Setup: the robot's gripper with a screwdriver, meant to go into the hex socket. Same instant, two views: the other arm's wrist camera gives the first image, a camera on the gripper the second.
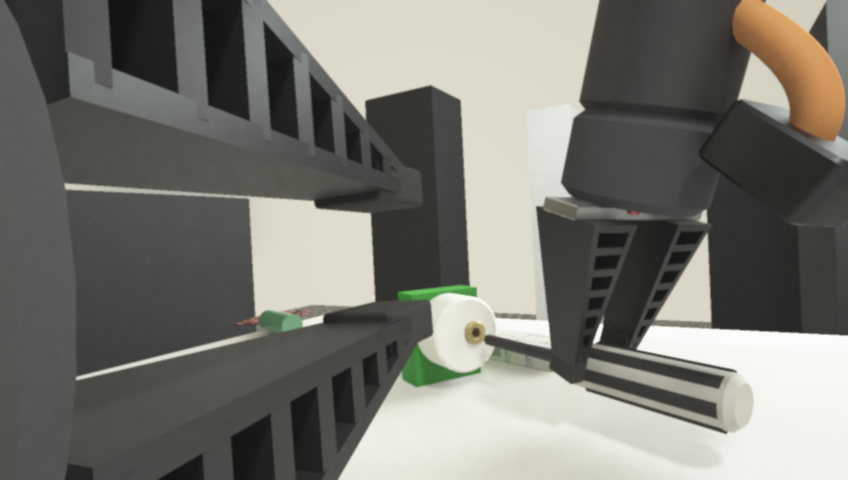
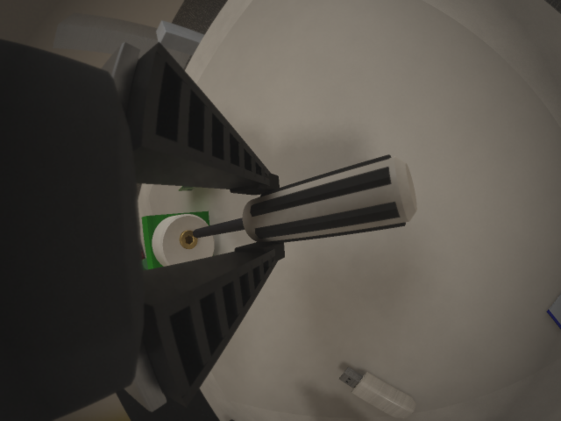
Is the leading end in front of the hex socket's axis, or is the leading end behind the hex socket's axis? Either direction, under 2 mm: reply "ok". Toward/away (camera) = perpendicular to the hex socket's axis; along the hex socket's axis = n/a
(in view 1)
Behind

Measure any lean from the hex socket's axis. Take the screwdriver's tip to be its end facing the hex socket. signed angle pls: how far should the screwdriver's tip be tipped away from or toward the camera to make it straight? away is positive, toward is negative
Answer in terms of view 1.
+6°

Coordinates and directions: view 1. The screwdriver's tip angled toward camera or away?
toward

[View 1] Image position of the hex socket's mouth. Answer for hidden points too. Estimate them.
[476, 333]

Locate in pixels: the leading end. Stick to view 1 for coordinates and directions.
[487, 339]

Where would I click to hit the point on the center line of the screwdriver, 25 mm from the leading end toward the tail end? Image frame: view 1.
[515, 346]

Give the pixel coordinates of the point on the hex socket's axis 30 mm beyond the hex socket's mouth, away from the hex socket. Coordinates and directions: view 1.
[506, 341]

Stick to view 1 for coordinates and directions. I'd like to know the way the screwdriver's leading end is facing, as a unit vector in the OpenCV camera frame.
[-0.57, 0.00, 0.82]

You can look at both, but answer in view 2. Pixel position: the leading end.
[196, 233]

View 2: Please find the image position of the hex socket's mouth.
[189, 239]

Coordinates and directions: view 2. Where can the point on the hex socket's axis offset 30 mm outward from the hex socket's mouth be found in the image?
[208, 241]

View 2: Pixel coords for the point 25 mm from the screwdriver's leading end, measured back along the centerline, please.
[212, 230]

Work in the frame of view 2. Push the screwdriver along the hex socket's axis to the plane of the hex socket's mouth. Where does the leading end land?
[193, 233]

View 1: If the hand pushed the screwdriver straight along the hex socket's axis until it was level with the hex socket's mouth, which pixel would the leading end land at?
[482, 338]

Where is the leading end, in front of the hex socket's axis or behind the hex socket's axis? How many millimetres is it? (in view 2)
3 mm behind

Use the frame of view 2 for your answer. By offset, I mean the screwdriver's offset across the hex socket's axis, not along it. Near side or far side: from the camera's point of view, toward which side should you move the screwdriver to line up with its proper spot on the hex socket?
Near side
